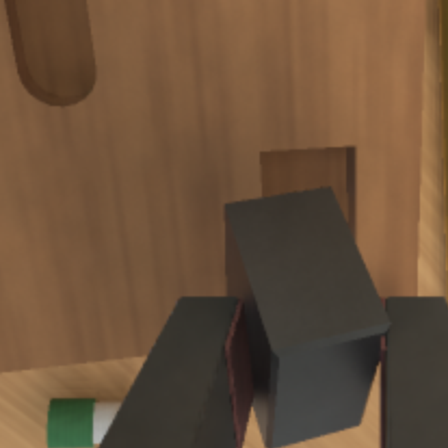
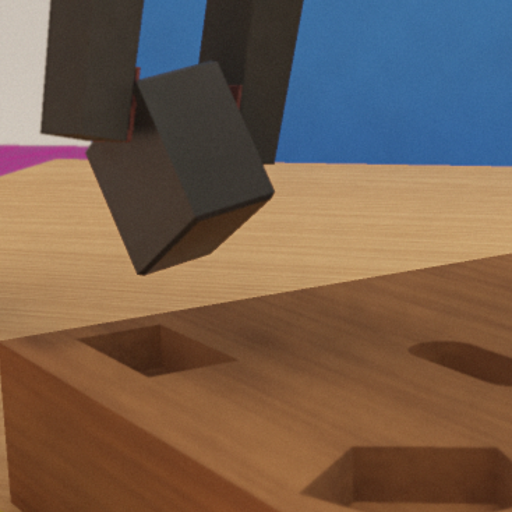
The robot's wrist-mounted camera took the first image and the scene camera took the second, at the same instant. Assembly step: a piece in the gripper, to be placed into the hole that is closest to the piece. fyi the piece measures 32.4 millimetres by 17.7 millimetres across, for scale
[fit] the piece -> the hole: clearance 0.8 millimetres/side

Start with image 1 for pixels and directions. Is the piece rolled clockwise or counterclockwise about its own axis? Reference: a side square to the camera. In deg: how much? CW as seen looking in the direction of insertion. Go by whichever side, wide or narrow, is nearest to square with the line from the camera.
clockwise, 14°
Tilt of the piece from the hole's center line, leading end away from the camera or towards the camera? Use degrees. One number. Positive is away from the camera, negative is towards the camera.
-31
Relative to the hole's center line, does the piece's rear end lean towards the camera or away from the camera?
away
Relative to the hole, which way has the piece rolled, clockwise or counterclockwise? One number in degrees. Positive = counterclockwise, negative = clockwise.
1
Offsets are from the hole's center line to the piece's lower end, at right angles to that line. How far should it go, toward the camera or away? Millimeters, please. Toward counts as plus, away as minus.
-7.2 mm
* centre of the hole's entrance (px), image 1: (310, 228)
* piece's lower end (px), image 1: (273, 253)
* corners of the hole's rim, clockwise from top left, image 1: (259, 151), (355, 145), (356, 297), (268, 306)
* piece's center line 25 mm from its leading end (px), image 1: (315, 372)
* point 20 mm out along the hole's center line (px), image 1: (329, 266)
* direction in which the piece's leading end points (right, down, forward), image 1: [-0.35, -0.77, 0.53]
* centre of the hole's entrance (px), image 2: (154, 349)
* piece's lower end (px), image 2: (205, 238)
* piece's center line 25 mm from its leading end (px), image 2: (155, 124)
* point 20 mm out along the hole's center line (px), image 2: (149, 250)
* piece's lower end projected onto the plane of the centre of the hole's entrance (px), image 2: (210, 345)
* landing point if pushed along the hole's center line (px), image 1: (260, 213)
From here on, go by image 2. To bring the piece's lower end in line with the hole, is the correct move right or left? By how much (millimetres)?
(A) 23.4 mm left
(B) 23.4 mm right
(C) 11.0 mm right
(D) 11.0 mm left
D
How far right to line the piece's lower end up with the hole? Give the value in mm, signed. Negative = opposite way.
-11.0
